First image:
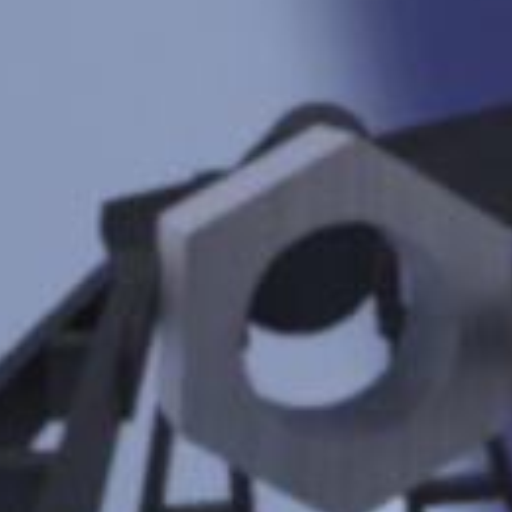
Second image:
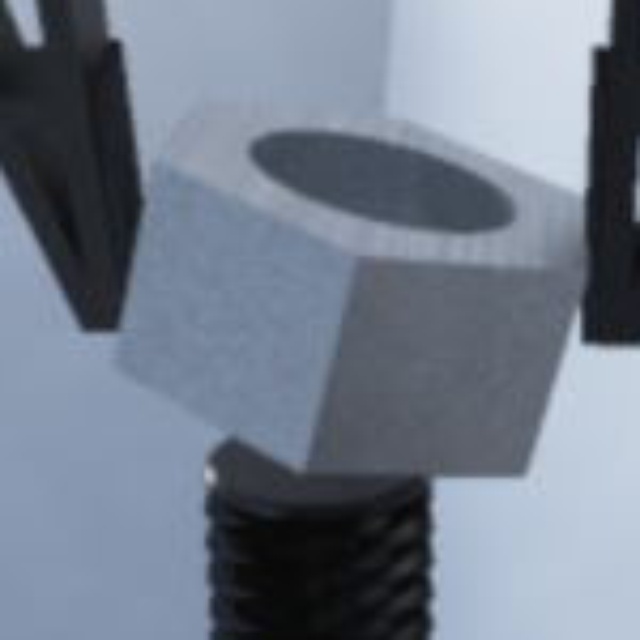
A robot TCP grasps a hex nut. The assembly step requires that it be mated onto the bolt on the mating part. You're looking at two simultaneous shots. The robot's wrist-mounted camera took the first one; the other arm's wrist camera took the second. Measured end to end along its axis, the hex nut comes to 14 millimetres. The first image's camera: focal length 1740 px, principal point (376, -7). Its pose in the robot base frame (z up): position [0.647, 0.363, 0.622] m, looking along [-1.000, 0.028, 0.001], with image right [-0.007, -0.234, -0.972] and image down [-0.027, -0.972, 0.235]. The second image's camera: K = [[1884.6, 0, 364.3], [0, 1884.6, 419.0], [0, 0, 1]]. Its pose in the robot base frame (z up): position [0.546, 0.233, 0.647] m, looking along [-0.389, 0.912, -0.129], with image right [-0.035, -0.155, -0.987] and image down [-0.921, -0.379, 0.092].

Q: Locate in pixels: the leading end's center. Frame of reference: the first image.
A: (311, 304)
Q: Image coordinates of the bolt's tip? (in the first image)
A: (296, 249)
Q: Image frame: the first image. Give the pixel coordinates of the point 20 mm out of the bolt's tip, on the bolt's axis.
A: (288, 279)
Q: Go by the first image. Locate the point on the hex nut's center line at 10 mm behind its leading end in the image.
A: (340, 324)
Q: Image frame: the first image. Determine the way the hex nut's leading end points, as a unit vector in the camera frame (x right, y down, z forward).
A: [-0.26, 0.02, 0.97]
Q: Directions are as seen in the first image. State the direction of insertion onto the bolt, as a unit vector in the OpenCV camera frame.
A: [-0.02, 0.03, 1.00]
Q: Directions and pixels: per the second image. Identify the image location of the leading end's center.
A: (333, 379)
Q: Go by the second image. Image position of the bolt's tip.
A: (317, 457)
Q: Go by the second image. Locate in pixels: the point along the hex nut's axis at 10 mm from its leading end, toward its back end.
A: (370, 234)
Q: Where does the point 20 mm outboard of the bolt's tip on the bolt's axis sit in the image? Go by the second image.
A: (311, 166)
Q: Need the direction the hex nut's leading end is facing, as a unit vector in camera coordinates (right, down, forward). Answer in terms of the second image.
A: [-0.23, 0.88, 0.41]
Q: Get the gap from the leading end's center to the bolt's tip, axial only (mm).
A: 7.1 mm
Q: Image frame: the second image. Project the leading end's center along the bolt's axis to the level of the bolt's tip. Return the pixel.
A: (335, 481)
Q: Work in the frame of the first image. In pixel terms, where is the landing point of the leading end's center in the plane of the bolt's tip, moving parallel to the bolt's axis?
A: (313, 292)
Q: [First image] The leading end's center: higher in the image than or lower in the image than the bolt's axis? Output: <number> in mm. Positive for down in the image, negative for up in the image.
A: 3.7
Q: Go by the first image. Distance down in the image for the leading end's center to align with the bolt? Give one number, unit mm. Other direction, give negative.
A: -3.7
